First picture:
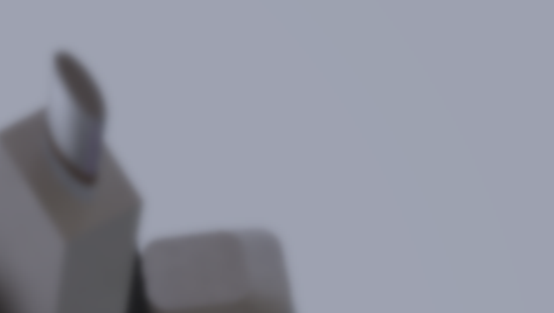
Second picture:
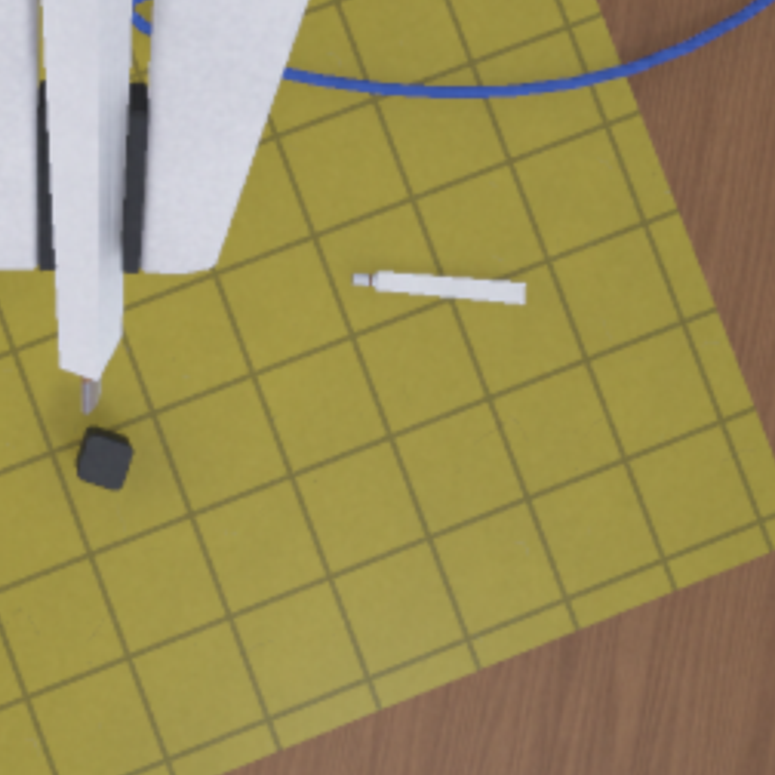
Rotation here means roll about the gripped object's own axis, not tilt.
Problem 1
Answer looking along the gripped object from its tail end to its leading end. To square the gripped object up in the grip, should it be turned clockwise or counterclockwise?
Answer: counterclockwise
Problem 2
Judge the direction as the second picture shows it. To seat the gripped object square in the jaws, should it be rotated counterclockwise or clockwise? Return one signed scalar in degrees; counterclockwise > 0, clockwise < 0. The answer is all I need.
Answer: 22
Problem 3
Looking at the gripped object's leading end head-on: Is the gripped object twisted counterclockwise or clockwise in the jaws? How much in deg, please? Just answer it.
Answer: counterclockwise, 22°
